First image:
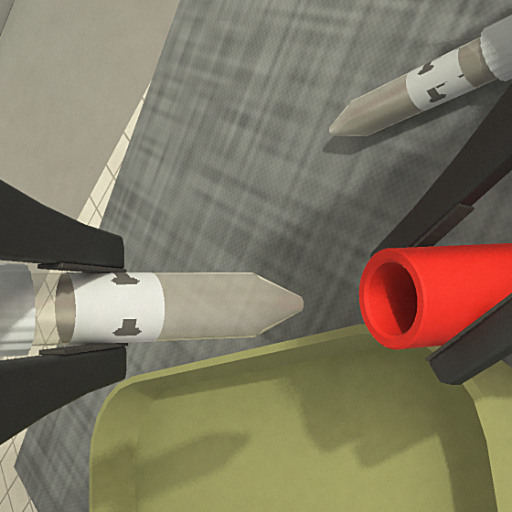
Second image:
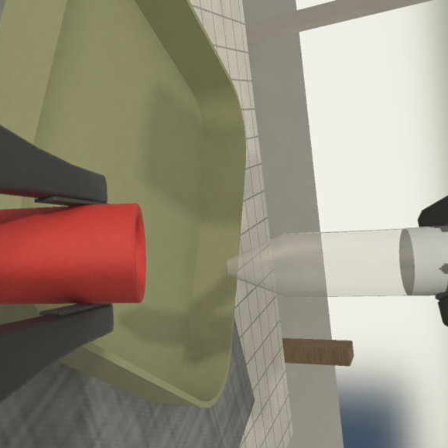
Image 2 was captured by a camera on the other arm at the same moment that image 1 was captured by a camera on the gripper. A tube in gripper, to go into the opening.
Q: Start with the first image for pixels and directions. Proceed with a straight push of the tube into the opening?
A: Not yet. Tilt the tube's tail end 2.2° down in the image and 4.6° away from the camera, pivoting on its leading end. Shift the tube 5.4 mm toward the camera. Then guide it straight in.
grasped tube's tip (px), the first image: (298, 303)
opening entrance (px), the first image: (389, 299)
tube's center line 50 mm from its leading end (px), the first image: (41, 309)
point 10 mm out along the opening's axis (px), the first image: (343, 302)
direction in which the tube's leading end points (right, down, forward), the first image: [0.93, 0.00, 0.36]
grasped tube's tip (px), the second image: (226, 267)
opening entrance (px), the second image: (140, 252)
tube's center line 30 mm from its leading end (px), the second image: (402, 261)
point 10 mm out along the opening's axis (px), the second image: (193, 251)
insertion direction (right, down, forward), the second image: [-0.97, 0.04, 0.23]
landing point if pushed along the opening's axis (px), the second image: (143, 269)
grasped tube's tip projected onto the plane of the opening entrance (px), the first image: (370, 299)
